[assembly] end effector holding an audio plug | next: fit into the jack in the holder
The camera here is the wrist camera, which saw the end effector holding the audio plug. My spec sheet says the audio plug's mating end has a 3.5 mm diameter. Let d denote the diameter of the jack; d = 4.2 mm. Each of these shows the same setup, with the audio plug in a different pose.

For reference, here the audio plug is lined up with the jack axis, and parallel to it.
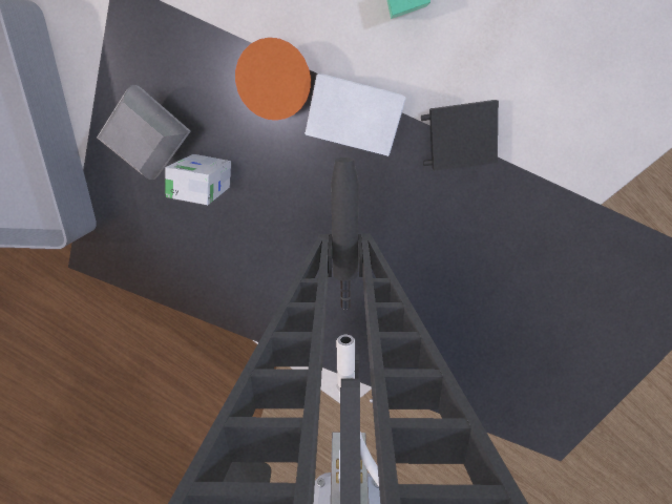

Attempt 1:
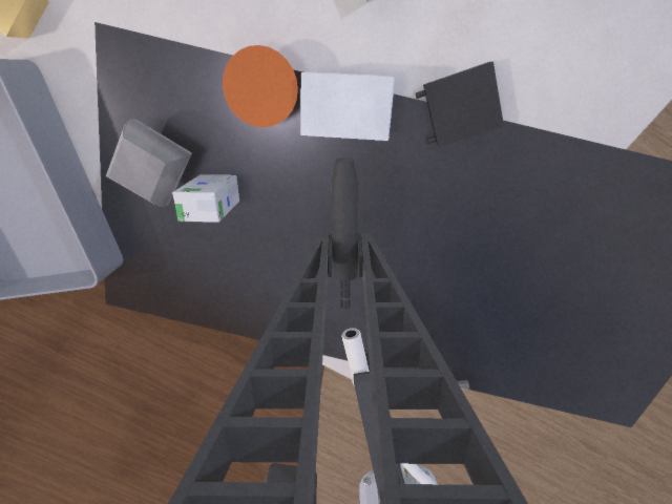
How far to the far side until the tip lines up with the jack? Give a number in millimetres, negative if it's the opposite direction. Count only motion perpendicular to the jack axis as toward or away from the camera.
-2.7
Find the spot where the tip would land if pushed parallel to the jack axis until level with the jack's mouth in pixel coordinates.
[350, 329]

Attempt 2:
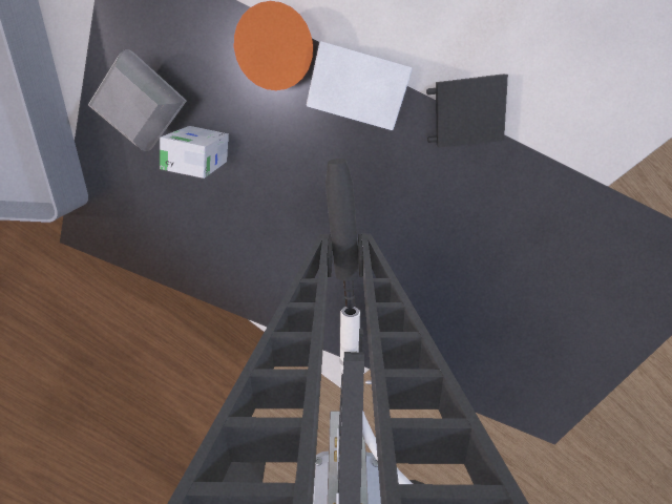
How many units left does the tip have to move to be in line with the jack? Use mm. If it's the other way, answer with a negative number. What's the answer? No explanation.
0.0
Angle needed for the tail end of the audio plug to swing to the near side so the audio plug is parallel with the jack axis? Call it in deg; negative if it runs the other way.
0.1
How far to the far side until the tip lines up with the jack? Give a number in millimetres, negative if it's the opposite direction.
-2.7
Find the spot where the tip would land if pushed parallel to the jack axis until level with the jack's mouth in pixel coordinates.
[350, 306]

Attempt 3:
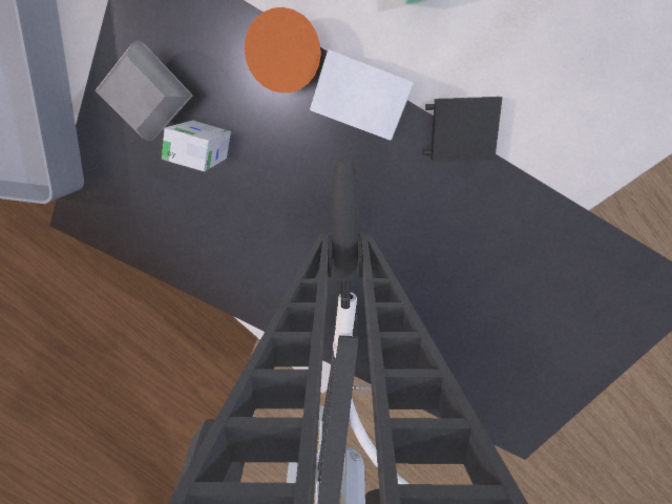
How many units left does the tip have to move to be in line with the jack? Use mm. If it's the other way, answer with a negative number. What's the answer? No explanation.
-0.5
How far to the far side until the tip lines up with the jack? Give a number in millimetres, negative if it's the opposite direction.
7.9
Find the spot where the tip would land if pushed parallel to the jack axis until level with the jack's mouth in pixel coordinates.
[345, 308]

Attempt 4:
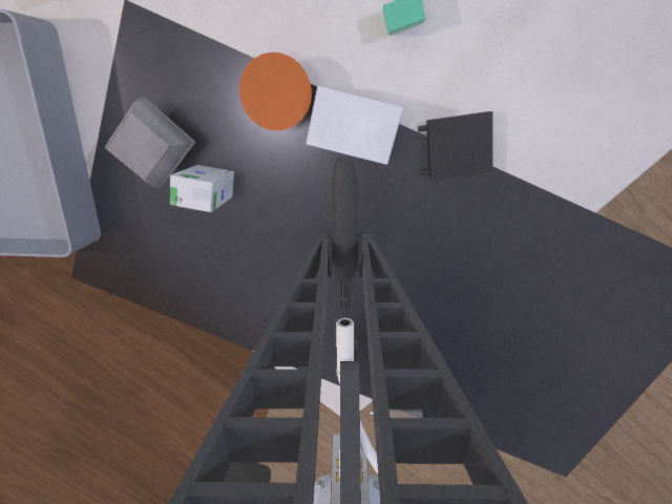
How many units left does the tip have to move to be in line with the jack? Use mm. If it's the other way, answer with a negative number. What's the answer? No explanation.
0.2
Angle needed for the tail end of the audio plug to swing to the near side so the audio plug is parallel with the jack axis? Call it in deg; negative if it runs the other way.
-3.3
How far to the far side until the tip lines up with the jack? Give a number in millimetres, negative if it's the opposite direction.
7.1
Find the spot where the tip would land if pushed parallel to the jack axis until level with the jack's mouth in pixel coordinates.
[345, 333]
